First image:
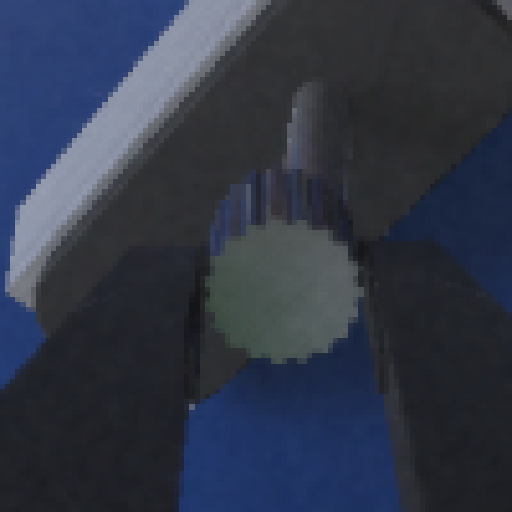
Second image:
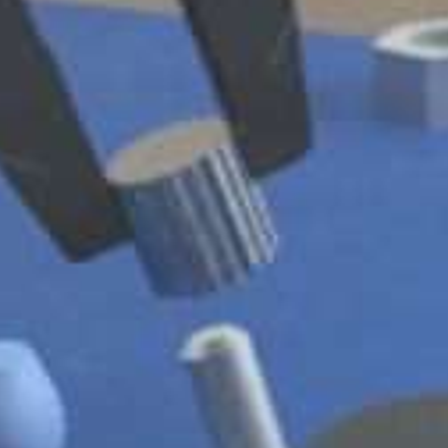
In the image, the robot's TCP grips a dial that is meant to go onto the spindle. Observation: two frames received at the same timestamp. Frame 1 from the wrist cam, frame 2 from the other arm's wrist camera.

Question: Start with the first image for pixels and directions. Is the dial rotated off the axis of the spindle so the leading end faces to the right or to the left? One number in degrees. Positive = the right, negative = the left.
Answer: -4.0
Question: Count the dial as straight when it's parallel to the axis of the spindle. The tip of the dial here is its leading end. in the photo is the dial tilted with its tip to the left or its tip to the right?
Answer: left
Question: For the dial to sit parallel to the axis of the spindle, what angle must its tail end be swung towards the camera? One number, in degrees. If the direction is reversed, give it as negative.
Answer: -9.9
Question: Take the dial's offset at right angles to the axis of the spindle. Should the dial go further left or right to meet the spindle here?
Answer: right
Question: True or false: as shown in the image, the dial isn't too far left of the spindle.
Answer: False
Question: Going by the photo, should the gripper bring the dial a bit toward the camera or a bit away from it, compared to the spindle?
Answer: A bit away from the camera, 4 mm.
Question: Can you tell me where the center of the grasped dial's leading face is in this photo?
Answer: (282, 234)
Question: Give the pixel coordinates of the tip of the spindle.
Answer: (309, 227)
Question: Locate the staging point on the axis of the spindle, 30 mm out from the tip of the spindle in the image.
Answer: (292, 377)
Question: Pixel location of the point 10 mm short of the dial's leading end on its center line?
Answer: (283, 269)
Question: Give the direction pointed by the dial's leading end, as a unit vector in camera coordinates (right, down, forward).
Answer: [-0.01, -0.34, 0.94]
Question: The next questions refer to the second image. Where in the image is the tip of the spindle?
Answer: (210, 334)
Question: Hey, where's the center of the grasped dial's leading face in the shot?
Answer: (214, 264)
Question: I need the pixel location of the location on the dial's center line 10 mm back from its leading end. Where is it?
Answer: (185, 194)
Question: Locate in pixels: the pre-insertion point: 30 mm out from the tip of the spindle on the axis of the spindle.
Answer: (134, 109)
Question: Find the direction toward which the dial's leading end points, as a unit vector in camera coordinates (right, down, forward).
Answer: [0.34, 0.84, 0.42]
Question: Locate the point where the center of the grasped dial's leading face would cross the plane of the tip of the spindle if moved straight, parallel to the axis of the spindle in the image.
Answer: (237, 334)
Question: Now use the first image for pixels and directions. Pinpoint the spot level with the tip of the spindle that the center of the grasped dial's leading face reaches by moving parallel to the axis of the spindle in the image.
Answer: (288, 194)
